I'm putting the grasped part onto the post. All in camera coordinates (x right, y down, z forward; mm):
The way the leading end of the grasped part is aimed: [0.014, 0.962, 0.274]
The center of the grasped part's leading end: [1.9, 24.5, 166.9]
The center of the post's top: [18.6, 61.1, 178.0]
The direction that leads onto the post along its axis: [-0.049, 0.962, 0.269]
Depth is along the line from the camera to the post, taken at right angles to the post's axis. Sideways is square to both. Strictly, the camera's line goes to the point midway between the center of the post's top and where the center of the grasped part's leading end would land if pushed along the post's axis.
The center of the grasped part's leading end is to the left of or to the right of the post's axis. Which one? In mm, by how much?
18.4 mm left
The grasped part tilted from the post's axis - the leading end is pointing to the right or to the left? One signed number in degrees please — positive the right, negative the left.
4
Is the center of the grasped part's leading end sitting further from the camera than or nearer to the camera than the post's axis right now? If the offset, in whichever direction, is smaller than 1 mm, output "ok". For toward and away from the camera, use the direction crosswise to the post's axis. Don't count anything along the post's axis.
Nearer
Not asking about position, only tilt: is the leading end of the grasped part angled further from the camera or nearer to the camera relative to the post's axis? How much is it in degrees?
1 degree further
